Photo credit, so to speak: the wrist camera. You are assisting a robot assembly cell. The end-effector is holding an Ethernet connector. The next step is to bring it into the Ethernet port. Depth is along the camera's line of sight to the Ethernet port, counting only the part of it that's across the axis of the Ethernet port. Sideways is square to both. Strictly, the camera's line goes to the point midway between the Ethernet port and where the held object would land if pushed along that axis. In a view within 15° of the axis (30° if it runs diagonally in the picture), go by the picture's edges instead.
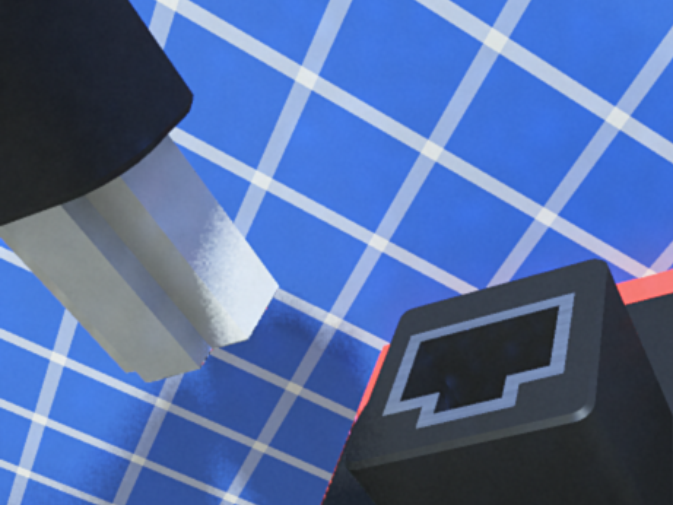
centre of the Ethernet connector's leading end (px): [205, 331]
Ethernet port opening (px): [481, 353]
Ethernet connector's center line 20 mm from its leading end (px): [19, 105]
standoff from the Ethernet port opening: 7 mm
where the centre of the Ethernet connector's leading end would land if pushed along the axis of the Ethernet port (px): [253, 389]

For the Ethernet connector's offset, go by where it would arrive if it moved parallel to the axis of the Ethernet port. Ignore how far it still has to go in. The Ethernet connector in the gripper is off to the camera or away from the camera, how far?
Away from the camera, 15 mm.

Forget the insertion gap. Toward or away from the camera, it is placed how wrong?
Too far away from the camera

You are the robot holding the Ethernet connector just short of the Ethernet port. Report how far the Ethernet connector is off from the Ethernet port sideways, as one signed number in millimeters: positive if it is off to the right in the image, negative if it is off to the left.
-16 mm

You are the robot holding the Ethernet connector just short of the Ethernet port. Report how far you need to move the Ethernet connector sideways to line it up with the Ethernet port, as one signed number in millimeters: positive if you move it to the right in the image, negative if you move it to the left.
+16 mm

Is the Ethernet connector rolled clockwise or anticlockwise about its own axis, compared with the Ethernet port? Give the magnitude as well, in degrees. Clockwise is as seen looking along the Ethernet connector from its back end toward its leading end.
0°

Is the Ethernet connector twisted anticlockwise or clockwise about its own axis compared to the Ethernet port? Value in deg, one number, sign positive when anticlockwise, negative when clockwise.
0
